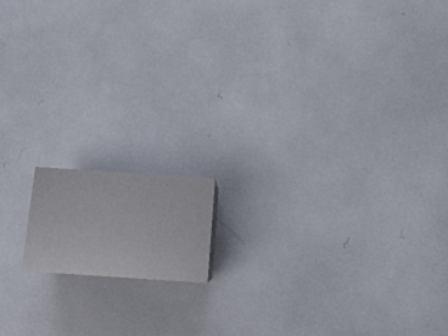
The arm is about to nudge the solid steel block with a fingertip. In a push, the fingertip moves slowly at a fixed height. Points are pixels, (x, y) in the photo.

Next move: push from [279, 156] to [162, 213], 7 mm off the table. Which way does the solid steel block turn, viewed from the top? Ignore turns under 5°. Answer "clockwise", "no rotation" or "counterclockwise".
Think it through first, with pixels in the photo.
In the photo, it goes mostly left.
The center of mass is at [129, 226]. Projected to the push's height, it's at [134, 227].
The push's line passes through the center of mass.
Pushing left, through the center of mass, slides it with almost no turn.
Answer: no rotation
